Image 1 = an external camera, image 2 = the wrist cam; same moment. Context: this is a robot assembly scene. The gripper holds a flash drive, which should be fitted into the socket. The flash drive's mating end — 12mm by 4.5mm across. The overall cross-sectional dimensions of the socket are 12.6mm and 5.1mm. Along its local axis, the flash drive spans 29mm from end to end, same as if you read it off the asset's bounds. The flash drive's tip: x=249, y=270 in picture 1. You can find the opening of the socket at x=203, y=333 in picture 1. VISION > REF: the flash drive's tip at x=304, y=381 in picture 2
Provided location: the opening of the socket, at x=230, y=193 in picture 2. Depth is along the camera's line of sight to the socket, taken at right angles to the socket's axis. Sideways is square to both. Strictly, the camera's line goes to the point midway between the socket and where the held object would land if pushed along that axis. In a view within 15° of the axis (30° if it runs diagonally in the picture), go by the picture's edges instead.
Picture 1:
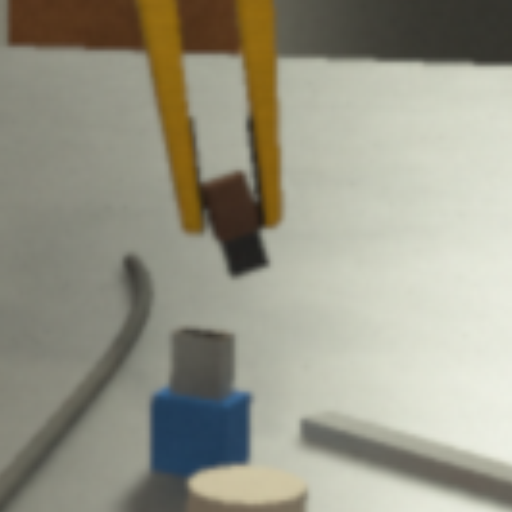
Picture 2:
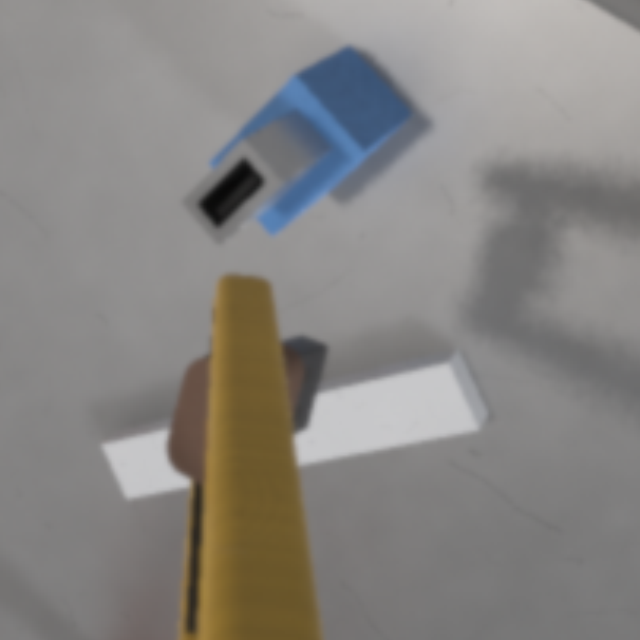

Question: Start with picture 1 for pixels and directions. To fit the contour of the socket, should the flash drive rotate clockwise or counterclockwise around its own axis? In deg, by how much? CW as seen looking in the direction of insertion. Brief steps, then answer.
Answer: Across its tip, its midline runs from x=230, y=277 to x=268, y=263
Matched to the socket, that would run from x=232, y=273 to x=267, y=268
So it's rolled about 36° counterclockwise
Answer: clockwise, 36 degrees
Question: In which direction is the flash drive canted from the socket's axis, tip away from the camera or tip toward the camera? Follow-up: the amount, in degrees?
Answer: away, 5 degrees
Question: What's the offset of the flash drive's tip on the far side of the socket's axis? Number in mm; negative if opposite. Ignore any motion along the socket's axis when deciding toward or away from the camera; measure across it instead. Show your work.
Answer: Picture 1: tip at x=249, y=270, socket at x=203, y=333
Picture 2: tip at x=304, y=381, socket at x=230, y=193
Let g be the gap along the axis, d the offset away from picture 1's camera, and s the offset to the right in picture 1
s ≈ 12.9 mm
In picture 1 it looks 18.9 mm out along the axis: 0.97 g + 0.25 d = 18.9
In picture 2 it looks 27.0 mm across the axis (down is positive): 0.83 d + 0.55 s = 27.0
Solving: g = 13.3 mm, d = 24.0 mm
Answer: +24.0
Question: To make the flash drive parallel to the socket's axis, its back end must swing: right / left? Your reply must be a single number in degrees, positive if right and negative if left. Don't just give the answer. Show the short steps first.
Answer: Tip at x=249, y=270
20 mm back along its center line: x=230, y=208
If it were straight, that would be at x=252, y=204
The difference has a component of 21.3 px left
At about 3.39 px/mm, that's 21.3 / 3.39 = 6.3 mm
Its back end leans asin(6.3 / 20) = 18° that way, so its tip points right
Answer: +18
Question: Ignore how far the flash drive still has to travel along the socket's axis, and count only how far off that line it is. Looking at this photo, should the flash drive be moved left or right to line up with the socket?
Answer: It should be moved left.
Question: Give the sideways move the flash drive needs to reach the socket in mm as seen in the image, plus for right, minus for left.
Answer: -12.9 mm
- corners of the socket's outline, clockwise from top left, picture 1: x=179, y=332, x=187, y=328, x=227, y=334, x=219, y=338
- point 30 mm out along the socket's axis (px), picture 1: x=206, y=230
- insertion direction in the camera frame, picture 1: [-0.04, 0.98, 0.19]
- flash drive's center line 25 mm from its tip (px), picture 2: x=221, y=414
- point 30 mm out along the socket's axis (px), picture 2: x=117, y=269
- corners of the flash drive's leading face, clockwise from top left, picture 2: x=300, y=334, x=329, y=345, x=308, y=429, x=279, y=417
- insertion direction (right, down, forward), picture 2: [0.48, -0.24, 0.84]
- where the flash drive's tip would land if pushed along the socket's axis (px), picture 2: x=343, y=338
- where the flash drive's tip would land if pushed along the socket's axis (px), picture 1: x=248, y=314
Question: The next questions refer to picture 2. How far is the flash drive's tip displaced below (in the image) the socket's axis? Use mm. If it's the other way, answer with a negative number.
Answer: +27.1
